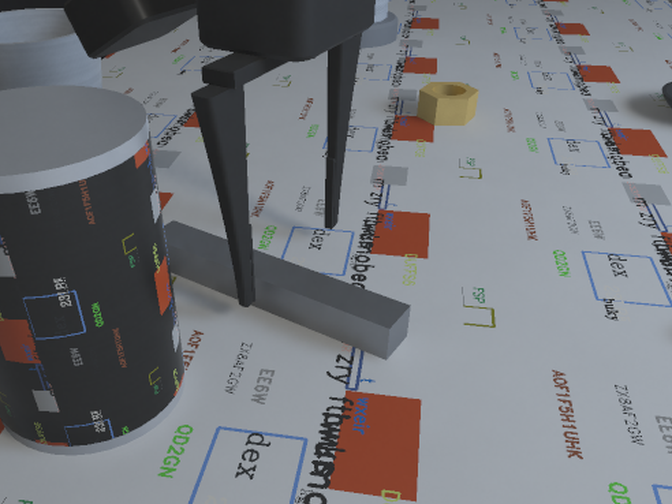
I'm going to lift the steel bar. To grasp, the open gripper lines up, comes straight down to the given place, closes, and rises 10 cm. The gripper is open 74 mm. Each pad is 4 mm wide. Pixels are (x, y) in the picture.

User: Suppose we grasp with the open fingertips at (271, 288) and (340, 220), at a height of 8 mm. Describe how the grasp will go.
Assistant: A finger hits the steel bar on the way in.
